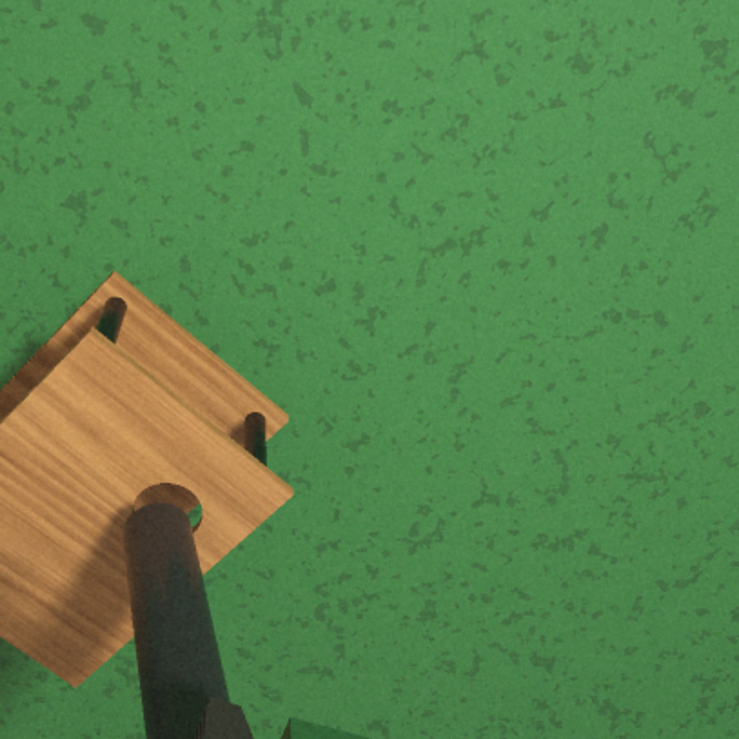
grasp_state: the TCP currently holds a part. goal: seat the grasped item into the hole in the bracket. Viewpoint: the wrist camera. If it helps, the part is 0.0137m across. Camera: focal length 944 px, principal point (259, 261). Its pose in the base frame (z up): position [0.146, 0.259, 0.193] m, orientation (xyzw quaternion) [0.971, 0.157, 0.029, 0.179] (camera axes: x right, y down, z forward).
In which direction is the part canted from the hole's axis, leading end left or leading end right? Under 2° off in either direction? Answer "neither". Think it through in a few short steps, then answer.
Leading end at (156, 531)
30 mm back along its center line: (176, 645)
If it were straight, that would be at (138, 641)
The difference has a component of 37.7 px right
At about 5.91 px/mm, that's 37.7 / 5.91 = 6.4 mm
Its rear end leans asin(6.4 / 30) = 12° that way, so its leading end points left
Final answer: left
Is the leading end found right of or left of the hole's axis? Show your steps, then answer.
Leading end at (156, 531), hole at (167, 513)
Gap along the axis ≈ 5.4 mm
Pushed straight in, it lands at (159, 514)
Its miss has a component of 7.4 px left
Scale that way ≈ 4.92 px/mm
Offset = 7.4 / 4.92 = 1.5 mm
Final answer: left
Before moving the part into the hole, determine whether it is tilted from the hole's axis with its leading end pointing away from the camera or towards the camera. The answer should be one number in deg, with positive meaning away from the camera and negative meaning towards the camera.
-1
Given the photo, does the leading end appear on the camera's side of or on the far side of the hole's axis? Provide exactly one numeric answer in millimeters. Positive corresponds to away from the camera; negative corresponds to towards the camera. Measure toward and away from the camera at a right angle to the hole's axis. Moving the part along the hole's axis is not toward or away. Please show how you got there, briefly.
Leading end at (156, 531), hole at (167, 513)
Gap along the axis ≈ 5.4 mm
Pushed straight in, it lands at (159, 514)
Its miss has a component of 2.6 px away from the camera
Scale that way ≈ 4.11 px/mm
Offset = 2.6 / 4.11 = 0.6 mm
Final answer: 0.6
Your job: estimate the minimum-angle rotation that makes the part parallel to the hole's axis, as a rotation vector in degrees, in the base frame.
[1, -12, 0]
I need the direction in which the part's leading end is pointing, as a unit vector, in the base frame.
[-0.21, -0.02, -0.98]
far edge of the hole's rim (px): (162, 541)
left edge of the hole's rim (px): (132, 508)
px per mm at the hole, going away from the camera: 4.1
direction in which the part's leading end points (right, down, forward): [-0.21, -0.39, 0.90]
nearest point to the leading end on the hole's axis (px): (164, 529)
